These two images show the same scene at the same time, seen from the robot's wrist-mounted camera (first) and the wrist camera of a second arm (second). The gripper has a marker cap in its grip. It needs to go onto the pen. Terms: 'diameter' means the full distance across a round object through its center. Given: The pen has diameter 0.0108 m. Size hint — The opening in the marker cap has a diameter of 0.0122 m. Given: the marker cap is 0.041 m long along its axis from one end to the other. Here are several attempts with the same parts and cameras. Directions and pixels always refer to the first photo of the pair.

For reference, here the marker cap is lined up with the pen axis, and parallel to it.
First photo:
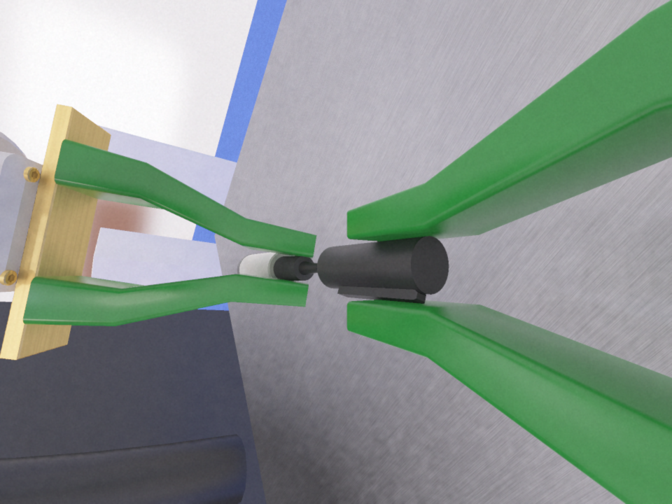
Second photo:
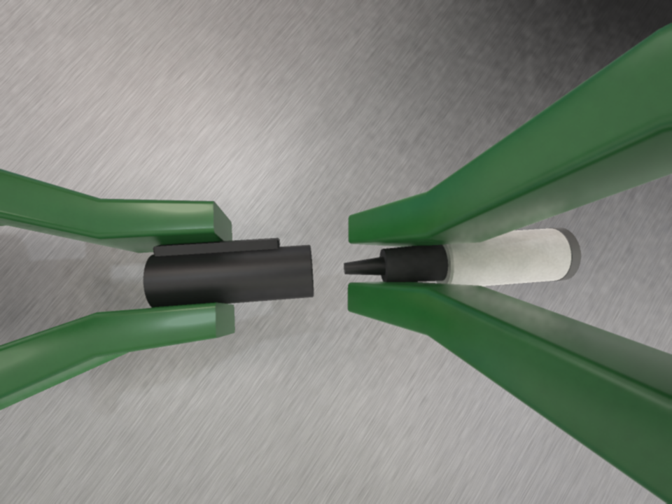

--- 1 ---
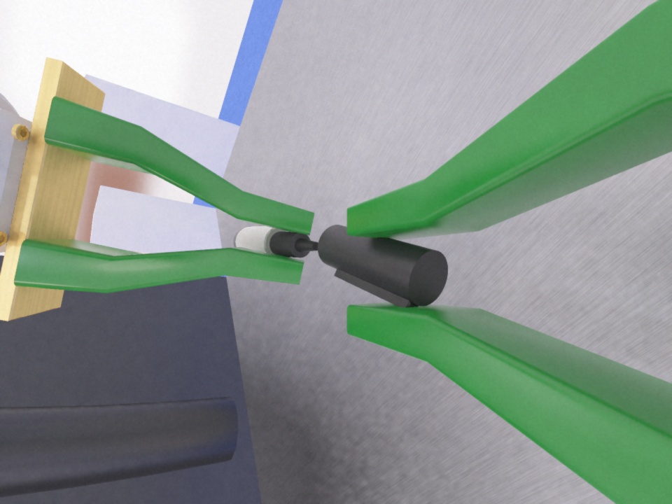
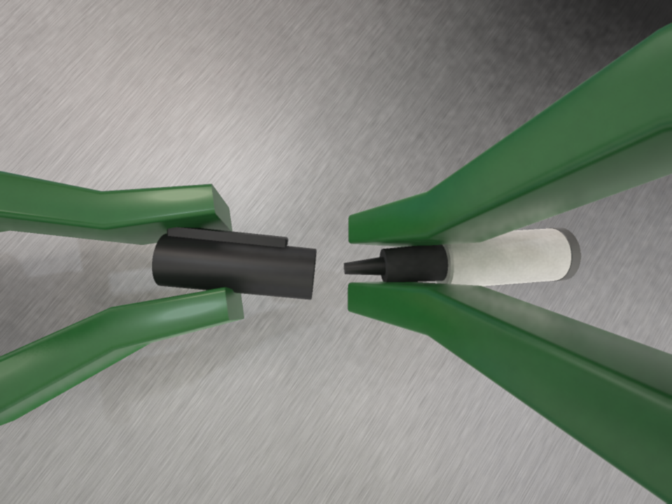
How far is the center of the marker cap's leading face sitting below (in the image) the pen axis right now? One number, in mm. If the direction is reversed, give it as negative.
-0.7
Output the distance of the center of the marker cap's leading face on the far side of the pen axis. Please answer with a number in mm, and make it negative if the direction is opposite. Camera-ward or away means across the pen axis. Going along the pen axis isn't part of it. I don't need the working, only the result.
2.3
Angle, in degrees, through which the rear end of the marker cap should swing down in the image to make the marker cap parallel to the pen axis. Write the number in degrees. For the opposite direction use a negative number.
-9.6

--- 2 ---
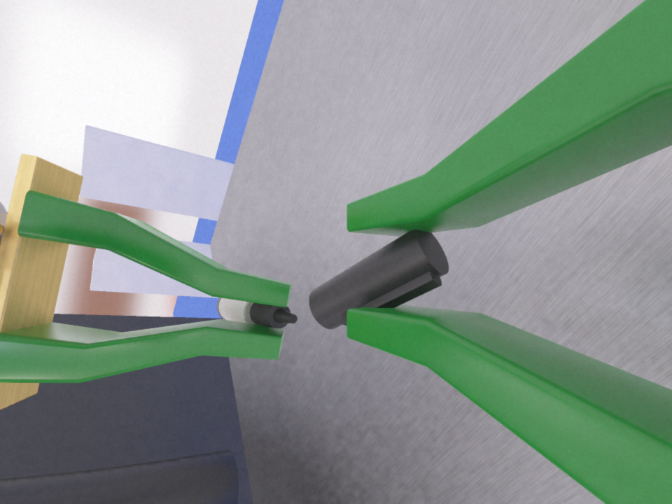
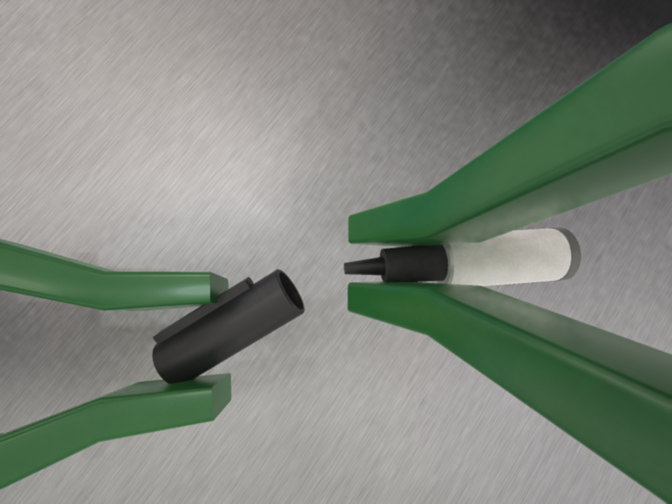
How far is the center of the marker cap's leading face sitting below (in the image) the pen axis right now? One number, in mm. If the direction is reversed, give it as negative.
-5.4
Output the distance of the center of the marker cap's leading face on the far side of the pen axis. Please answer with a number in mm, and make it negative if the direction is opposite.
2.3
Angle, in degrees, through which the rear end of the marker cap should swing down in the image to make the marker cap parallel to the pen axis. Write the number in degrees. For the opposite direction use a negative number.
28.1

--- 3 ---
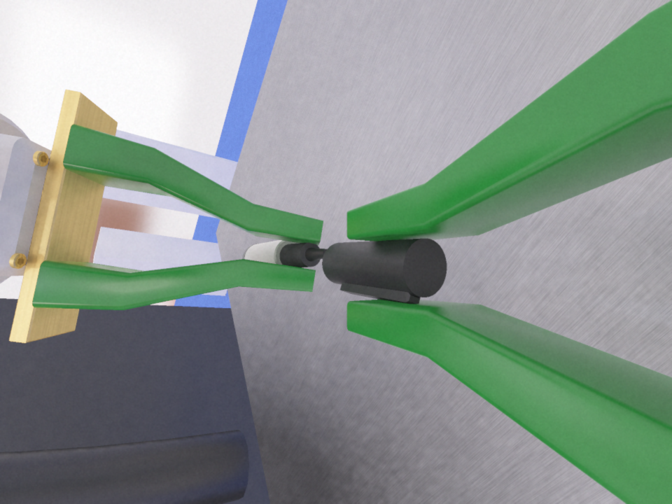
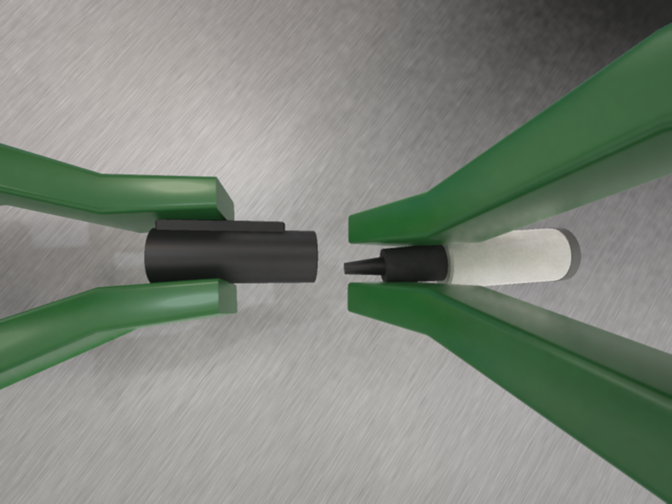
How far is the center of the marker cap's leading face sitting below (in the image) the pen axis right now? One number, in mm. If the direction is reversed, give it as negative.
3.9
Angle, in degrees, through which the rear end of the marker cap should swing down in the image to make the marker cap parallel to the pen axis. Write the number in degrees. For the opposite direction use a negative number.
-2.6

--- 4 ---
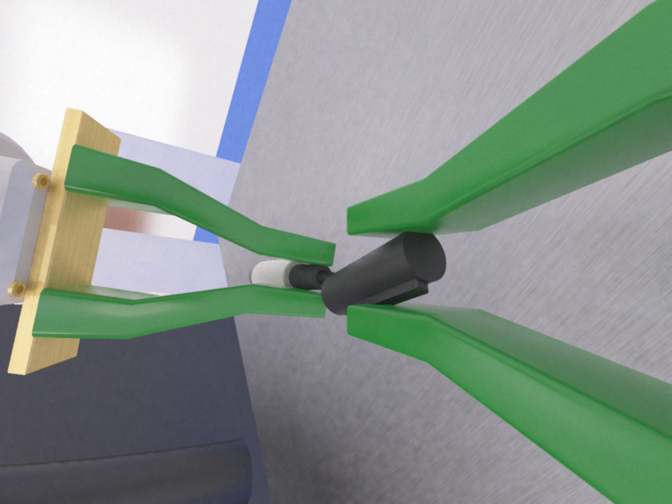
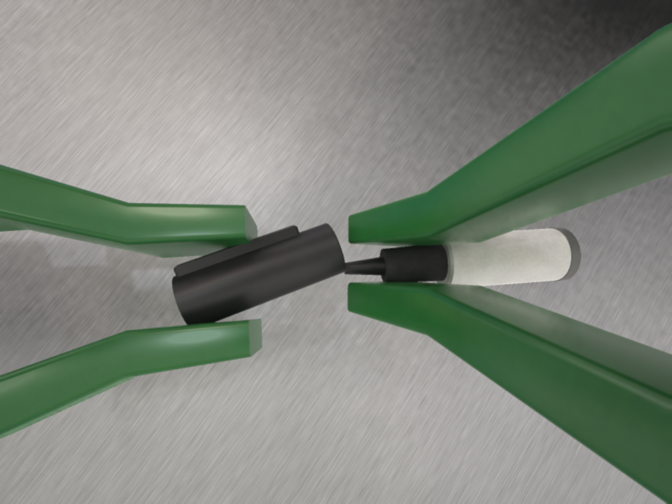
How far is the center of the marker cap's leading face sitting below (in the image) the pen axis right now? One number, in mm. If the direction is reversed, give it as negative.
5.9
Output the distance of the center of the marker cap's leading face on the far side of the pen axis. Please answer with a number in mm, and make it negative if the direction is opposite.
-1.4
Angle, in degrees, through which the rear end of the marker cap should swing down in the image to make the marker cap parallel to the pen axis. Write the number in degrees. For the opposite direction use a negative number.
17.0

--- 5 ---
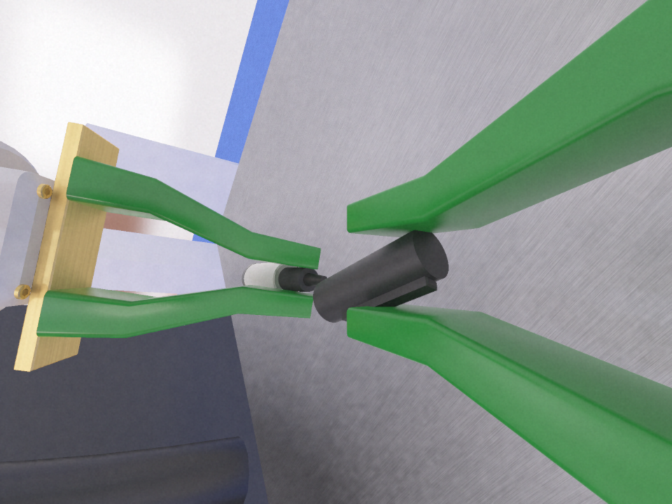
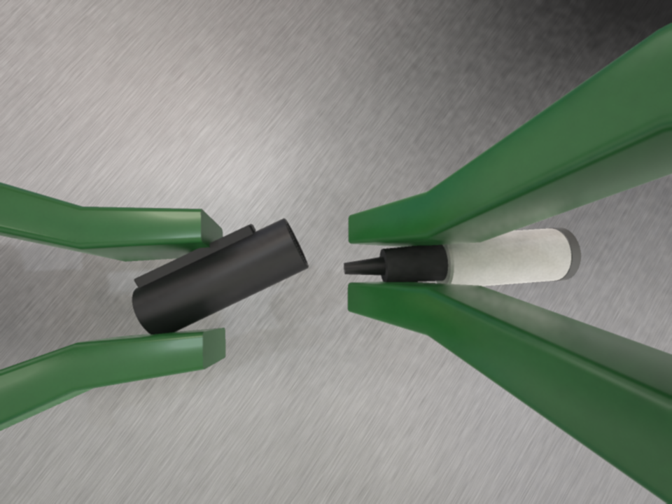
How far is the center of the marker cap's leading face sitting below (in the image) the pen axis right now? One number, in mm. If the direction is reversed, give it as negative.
7.4
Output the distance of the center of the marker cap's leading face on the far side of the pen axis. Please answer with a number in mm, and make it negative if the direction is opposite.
-5.5
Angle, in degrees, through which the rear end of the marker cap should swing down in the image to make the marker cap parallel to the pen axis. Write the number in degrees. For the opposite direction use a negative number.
21.6
